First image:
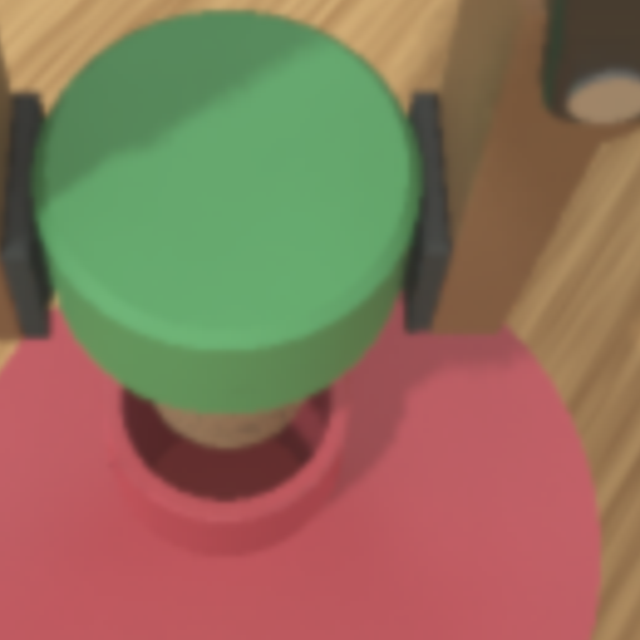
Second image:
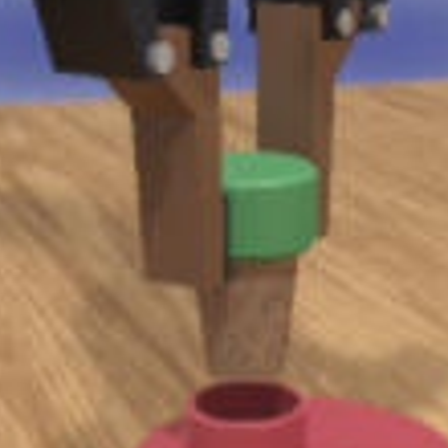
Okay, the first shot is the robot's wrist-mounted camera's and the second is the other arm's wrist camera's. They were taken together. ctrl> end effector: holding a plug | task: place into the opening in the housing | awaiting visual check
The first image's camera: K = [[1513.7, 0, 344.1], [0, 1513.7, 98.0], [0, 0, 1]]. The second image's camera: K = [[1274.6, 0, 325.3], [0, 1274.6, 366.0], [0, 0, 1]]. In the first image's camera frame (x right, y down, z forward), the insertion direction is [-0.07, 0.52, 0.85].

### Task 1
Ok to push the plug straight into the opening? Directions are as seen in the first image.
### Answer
Yes. It's lined up and straight, so push it straight in.
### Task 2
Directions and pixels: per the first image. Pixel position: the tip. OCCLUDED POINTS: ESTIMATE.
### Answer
(229, 368)
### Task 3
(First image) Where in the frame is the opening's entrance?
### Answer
(227, 396)
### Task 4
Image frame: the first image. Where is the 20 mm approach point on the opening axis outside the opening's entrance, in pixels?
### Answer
(227, 313)
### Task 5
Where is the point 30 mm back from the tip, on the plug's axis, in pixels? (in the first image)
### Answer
(228, 219)
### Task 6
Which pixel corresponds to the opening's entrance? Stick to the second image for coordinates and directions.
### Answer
(246, 401)
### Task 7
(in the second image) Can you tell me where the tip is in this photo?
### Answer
(246, 366)
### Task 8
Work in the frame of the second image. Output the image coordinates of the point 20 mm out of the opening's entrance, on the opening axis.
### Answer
(245, 303)
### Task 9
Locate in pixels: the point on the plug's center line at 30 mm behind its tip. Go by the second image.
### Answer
(244, 213)
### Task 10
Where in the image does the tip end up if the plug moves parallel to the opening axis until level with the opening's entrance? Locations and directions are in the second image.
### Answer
(246, 401)
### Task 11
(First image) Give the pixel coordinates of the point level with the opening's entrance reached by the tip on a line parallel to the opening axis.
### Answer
(229, 396)
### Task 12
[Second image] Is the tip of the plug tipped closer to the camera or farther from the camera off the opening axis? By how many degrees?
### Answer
0.0°
